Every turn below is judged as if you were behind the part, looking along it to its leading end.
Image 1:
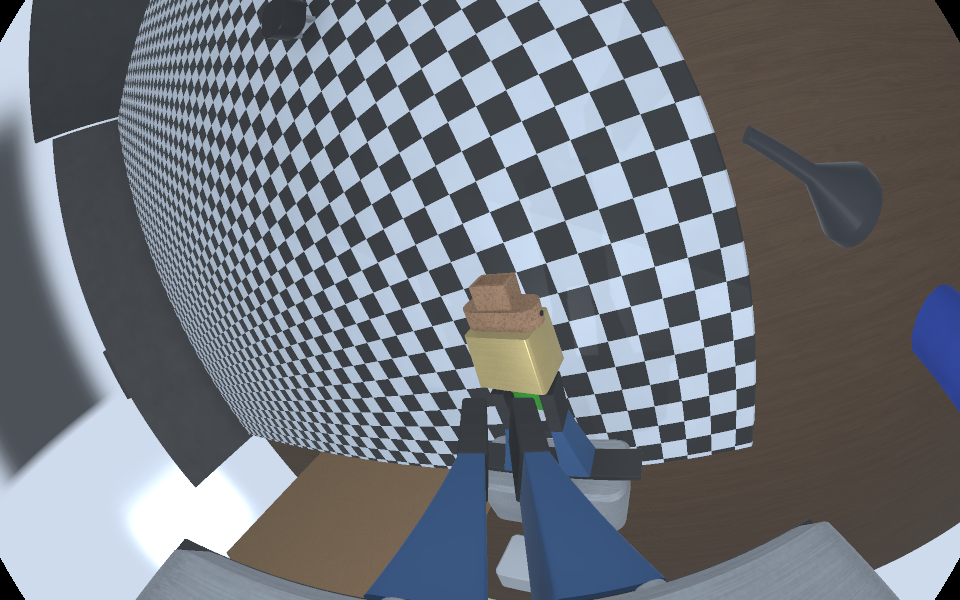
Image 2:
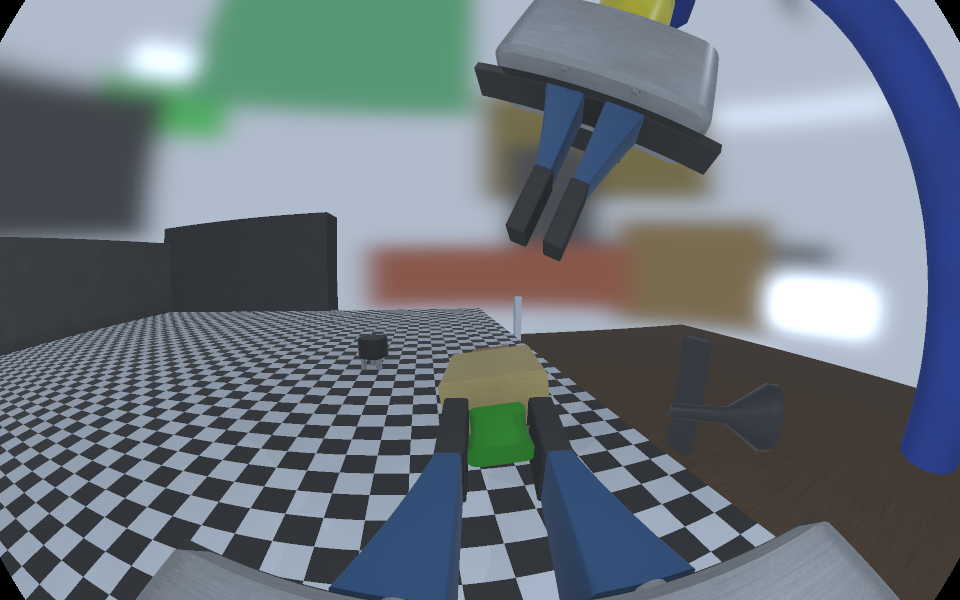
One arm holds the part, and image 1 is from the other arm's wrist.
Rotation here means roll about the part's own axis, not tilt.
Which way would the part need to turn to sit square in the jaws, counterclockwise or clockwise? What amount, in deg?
8° clockwise
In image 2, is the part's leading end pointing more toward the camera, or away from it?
away
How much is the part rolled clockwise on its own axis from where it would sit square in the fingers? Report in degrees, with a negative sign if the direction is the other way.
-8
